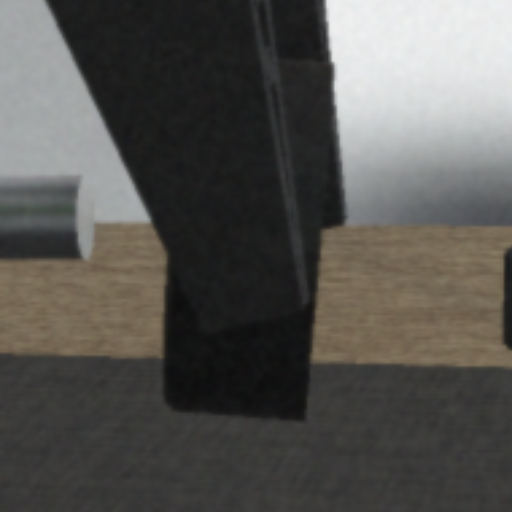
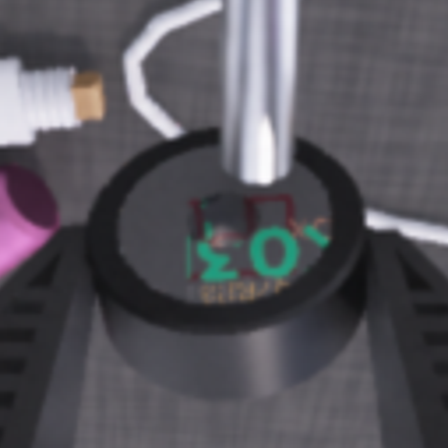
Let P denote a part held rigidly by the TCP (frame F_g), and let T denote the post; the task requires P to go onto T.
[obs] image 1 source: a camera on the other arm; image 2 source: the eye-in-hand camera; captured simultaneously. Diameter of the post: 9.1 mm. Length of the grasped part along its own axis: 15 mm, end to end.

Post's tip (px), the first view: (85, 217)
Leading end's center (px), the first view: (179, 234)
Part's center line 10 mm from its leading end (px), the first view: (273, 241)
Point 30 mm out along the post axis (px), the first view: (363, 216)
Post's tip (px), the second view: (256, 158)
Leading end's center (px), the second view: (223, 218)
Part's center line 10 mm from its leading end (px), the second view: (230, 268)
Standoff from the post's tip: 10.9 mm
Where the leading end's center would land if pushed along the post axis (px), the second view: (223, 153)
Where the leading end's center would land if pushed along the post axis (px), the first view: (78, 234)

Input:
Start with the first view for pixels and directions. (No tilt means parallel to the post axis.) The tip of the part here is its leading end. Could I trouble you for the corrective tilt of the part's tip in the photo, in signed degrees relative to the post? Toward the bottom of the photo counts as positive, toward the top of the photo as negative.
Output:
+4°

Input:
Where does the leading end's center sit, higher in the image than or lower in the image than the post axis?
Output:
Lower

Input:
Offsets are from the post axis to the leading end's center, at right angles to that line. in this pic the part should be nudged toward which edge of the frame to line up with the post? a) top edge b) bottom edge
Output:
a

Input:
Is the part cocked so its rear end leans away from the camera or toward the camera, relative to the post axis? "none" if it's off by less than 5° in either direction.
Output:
Away

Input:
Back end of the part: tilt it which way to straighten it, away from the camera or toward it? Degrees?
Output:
Toward the camera, 6°

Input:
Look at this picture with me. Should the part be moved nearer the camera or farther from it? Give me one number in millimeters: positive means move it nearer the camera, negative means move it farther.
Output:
-3.8 mm

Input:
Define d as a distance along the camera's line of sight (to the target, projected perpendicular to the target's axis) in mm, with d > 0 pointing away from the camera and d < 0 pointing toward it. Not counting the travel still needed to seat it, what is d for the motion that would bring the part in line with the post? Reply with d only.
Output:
3.8

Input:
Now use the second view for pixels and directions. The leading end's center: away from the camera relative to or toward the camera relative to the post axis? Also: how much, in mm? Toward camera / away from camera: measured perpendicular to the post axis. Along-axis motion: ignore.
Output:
Away, 1.0 mm

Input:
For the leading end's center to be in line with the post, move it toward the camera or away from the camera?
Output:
Toward
